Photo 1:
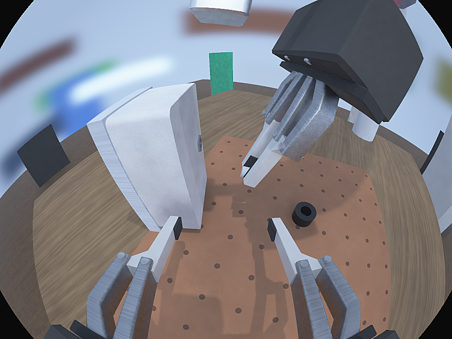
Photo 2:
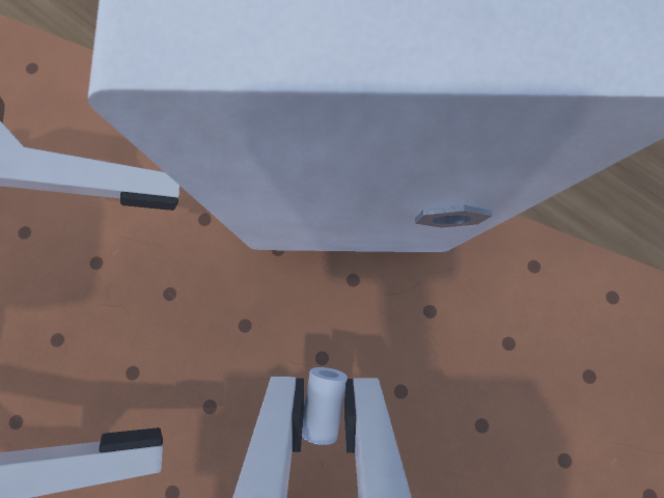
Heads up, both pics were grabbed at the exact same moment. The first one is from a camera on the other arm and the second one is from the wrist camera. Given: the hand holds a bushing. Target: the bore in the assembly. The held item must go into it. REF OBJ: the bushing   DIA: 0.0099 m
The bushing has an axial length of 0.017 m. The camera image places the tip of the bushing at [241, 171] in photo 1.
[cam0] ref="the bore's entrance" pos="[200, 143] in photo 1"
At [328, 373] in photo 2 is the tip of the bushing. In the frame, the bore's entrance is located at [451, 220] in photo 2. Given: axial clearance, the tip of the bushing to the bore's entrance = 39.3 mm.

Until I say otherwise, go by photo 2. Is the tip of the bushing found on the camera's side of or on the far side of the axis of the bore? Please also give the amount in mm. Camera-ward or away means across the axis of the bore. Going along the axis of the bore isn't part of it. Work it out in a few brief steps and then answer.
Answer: Photo 2: tip at [328, 373], bore at [451, 220]
Photo 1: tip at [241, 171], bore at [200, 143]
Let g be the gap along the axis, d the offset away from photo 2's camera, and s the offset to the right in photo 2
s ≈ -31.9 mm
In photo 2 it looks 38.7 mm out along the axis: 0.98 g + 0.21 d + 0.03 s = 38.7
In photo 1 it looks 25.4 mm across the axis (down is positive): 0.76 d - 0.64 s = 25.4
Solving: g = 39.1 mm, d = 6.6 mm
Answer: far side, 6.6 mm

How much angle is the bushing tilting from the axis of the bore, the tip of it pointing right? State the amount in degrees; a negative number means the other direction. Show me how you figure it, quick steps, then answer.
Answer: Tip at [328, 373]
10 mm back along its center line: [322, 411]
If it were straight, that would be at [328, 413]
The difference has a component of 6.6 px left
At about 3.8 px/mm, that's 6.6 / 3.8 = 1.7 mm
Its rear end leans asin(1.7 / 10) = 10° that way, so its tip points right
Answer: 10

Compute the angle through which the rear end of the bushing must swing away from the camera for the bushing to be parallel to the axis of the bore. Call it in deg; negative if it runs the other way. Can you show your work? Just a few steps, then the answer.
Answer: If it were straight, the bushing would be seen about 98° from end-on
It's seen about 107° from end-on
Its rear end leans 107 - 98 = 9° away from the camera, so its tip points towards the camera
Answer: -9

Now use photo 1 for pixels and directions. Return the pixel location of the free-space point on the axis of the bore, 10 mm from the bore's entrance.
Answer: [210, 143]

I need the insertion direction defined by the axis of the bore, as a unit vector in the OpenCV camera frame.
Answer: [-1.00, 0.01, 0.02]

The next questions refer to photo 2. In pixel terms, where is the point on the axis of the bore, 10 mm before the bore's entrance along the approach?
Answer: [453, 259]

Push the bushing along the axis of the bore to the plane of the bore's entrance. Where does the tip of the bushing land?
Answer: [330, 227]

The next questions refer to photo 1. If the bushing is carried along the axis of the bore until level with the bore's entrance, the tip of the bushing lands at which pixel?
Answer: [197, 171]
